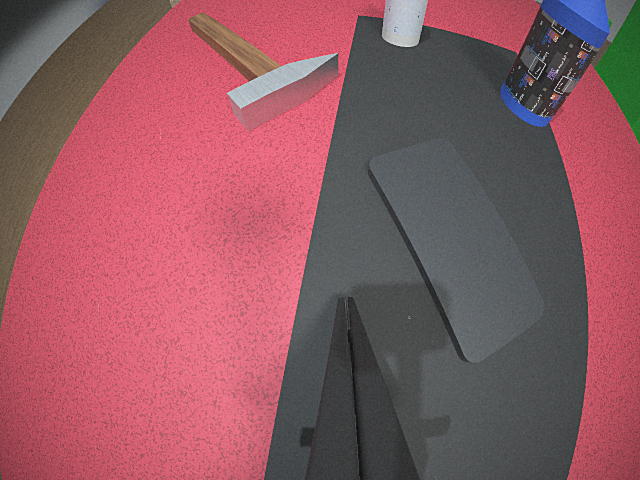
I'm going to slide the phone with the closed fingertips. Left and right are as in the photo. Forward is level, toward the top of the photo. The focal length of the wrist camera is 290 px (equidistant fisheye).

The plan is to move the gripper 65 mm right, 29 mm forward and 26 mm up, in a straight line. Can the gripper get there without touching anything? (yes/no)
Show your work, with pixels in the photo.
Path of the gripper's tip: (345, 302) to (457, 239)
Height above the table: 5 mm to 31 mm
Nothing is in the way.
Answer: yes
